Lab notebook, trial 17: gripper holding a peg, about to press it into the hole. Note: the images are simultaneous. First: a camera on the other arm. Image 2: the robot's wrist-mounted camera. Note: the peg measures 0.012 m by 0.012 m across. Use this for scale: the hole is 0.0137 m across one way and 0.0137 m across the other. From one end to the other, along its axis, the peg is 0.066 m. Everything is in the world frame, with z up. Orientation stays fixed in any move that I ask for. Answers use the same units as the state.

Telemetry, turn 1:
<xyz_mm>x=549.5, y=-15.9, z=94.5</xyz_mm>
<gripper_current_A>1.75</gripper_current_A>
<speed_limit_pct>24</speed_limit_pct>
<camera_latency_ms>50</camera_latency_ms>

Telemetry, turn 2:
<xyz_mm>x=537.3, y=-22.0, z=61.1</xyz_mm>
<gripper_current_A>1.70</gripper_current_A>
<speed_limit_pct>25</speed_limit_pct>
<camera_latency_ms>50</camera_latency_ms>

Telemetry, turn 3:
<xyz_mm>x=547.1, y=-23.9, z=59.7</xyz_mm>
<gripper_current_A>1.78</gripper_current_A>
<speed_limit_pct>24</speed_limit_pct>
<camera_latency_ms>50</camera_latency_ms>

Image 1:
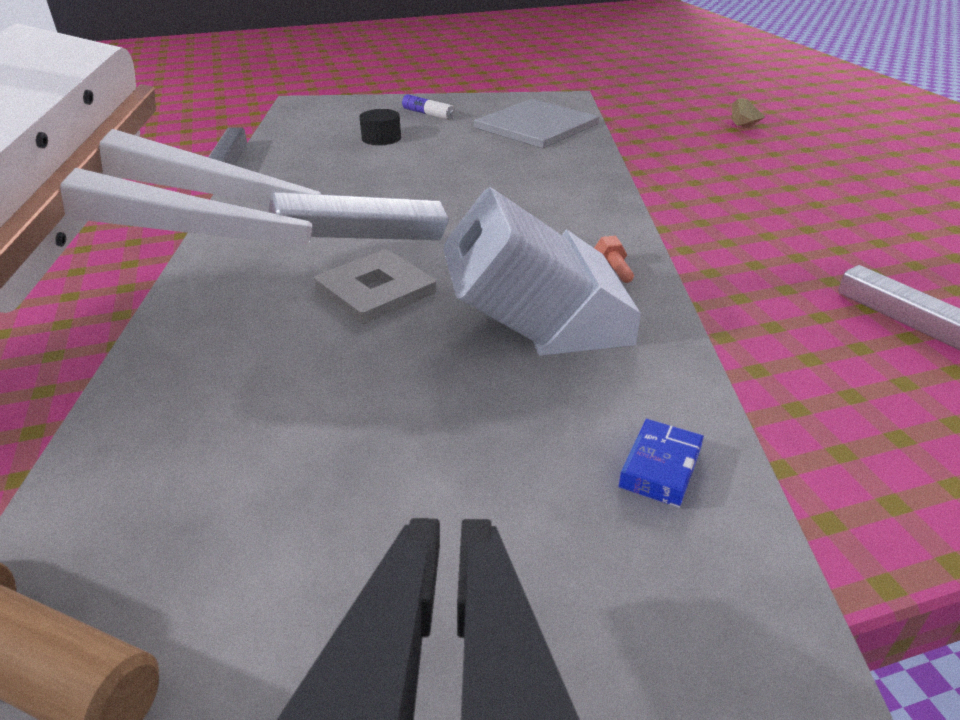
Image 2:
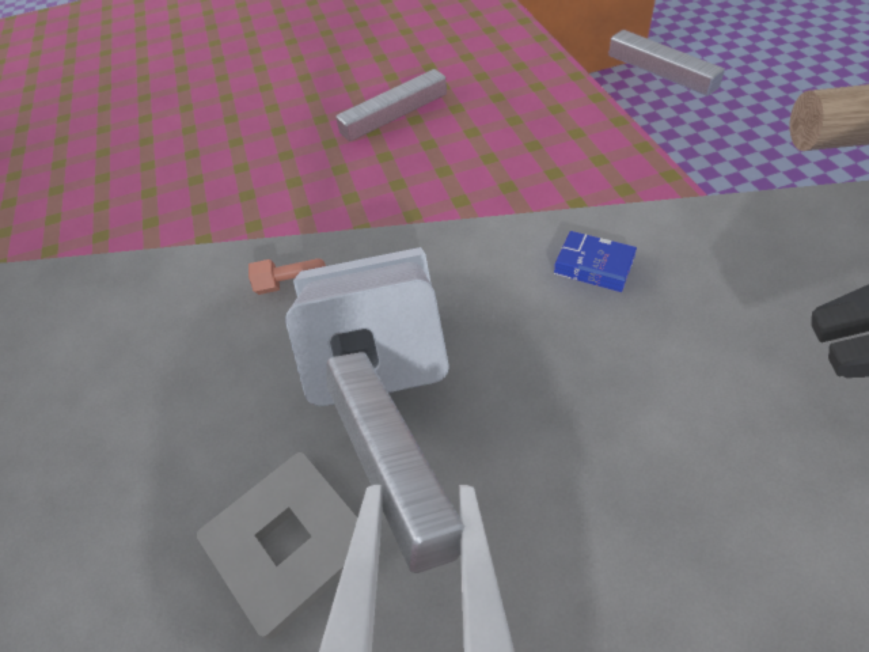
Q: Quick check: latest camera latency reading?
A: 50 ms
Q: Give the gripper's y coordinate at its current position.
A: -23.9 mm
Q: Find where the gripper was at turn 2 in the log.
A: x=537.3, y=-22.0, z=61.1
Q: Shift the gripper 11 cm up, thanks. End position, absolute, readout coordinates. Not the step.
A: x=547.1, y=-23.9, z=169.7
